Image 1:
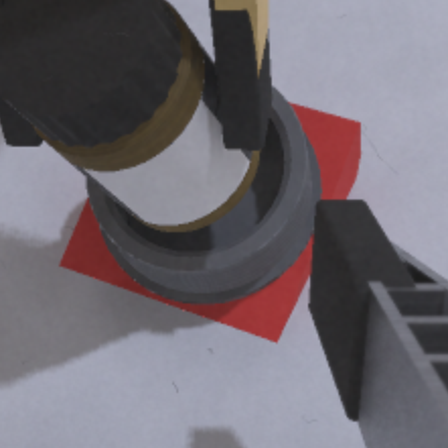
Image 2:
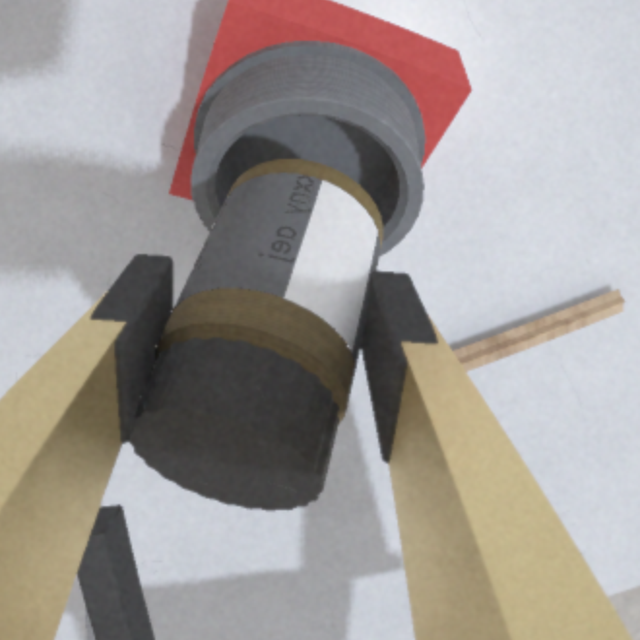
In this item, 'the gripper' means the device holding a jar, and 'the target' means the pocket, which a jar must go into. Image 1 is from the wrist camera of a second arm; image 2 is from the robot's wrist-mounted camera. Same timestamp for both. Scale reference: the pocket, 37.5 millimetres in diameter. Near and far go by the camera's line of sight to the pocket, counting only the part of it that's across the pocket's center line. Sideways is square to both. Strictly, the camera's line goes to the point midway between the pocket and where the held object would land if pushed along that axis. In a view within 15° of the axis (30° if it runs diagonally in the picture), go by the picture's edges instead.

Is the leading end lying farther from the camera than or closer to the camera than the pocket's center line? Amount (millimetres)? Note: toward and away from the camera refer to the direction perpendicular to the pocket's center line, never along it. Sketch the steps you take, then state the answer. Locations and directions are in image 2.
Image 2: leading end at (305, 218), pocket at (307, 197)
Image 1: leading end at (189, 162), pocket at (193, 163)
Let g be the gap along the axis, d the offset away from image 2's camera, and s the offset to the right in image 2
s ≈ -0.2 mm
In image 2 it looks 4.1 mm out along the axis: 0.65 g + 0.76 d = 4.1
In image 1 it looks 0.6 mm out along the axis: 0.4 g - 0.83 d - 0.39 s = 0.6
Solving: g = 4.5 mm, d = 1.5 mm
Answer: Farther, 1.5 mm
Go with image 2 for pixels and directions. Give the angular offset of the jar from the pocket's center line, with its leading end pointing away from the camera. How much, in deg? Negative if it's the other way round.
+1
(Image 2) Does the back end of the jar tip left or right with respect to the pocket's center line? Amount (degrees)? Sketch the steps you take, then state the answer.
Leading end at (305, 218)
50 mm back along its center line: (232, 437)
If it were straight, that would be at (294, 449)
The difference has a component of 62.9 px left
At about 6.71 px/mm, that's 62.9 / 6.71 = 9.4 mm
Its back end leans asin(9.4 / 50) = 11° that way, so its leading end points right
Answer: Left, 11°
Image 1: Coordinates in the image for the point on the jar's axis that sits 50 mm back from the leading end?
(81, 44)
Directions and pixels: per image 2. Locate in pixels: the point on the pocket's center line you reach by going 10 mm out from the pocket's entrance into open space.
(305, 232)
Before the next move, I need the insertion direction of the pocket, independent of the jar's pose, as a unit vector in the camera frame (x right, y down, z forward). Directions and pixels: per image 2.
[0.05, -0.78, 0.62]
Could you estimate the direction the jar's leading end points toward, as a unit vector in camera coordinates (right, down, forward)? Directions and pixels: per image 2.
[0.23, -0.75, 0.62]
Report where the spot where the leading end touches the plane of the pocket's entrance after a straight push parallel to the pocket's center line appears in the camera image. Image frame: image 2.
(306, 203)
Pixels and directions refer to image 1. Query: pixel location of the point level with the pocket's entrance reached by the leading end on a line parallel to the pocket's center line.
(192, 170)
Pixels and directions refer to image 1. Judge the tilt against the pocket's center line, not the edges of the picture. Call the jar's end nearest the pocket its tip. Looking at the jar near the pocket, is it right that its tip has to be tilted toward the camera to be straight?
No
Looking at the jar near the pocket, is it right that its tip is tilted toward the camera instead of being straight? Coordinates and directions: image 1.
Yes
